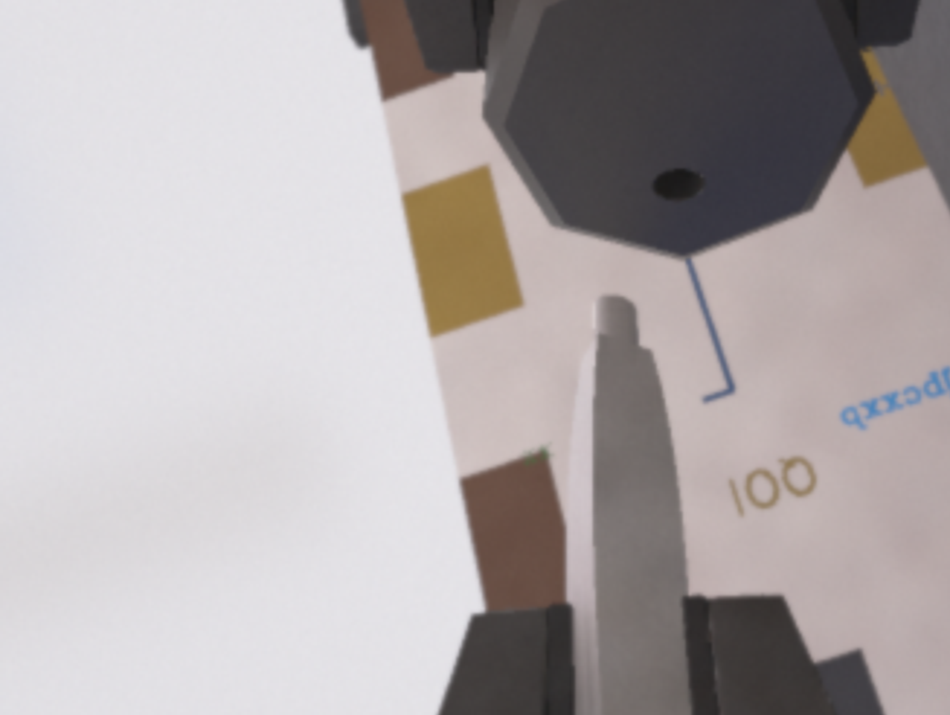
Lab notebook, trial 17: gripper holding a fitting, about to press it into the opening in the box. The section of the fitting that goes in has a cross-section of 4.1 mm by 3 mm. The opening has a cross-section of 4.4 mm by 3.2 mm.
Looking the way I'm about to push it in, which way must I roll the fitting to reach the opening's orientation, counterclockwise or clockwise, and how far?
Counterclockwise, 28°.
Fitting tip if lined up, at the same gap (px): (682, 209)
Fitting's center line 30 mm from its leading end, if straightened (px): (629, 580)

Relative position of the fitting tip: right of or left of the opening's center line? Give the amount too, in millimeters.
Left, 6.5 mm

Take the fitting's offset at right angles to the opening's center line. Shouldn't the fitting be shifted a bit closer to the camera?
Yes

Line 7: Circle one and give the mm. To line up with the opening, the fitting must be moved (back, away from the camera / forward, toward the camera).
Forward, toward the camera, 10.0 mm
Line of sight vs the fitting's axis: 40 degrees
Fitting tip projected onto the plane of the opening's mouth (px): (613, 281)
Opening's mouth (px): (678, 185)
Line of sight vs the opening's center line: 34 degrees
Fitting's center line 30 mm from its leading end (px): (626, 580)
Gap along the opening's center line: 3.7 mm
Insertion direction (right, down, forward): [-0.04, -0.61, 0.79]
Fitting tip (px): (615, 307)

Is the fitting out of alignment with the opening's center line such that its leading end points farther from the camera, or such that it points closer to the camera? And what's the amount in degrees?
0 degrees
